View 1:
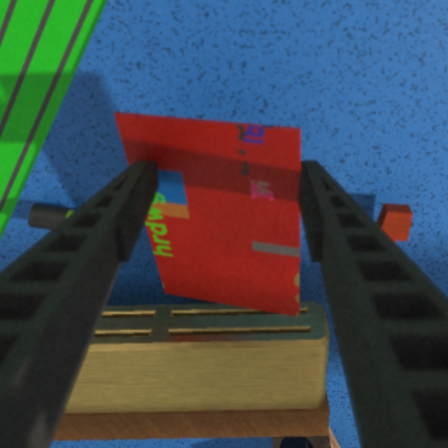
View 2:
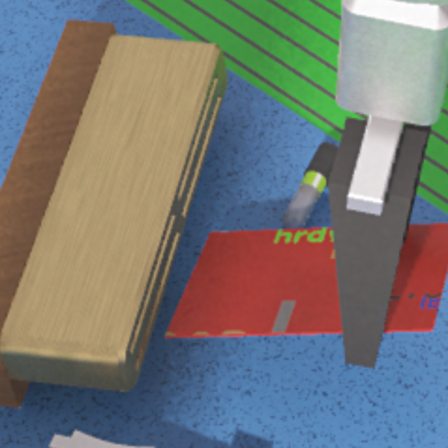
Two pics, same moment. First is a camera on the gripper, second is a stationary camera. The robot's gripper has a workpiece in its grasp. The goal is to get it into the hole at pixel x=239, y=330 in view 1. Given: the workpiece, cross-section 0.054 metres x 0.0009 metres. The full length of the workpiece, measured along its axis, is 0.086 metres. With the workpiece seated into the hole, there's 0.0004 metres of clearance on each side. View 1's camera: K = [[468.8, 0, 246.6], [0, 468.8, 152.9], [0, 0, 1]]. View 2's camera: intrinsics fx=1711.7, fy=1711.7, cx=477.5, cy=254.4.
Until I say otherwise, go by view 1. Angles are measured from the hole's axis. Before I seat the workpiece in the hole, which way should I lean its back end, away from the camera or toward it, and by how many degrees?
Away from the camera, by 9.5 degrees.
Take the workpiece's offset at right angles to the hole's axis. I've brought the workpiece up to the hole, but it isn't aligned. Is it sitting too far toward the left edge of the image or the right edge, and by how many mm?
The left edge, 3 mm
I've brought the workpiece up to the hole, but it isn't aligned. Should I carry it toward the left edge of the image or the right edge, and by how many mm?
The right edge, 3 mm
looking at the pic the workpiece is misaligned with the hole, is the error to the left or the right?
to the left
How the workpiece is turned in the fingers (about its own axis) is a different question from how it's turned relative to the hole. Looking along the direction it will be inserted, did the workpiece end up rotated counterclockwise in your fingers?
No
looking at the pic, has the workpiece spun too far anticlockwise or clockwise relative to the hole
clockwise
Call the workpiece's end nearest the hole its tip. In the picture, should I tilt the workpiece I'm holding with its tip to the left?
Yes
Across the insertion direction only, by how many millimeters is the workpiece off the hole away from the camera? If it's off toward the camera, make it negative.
+4 mm
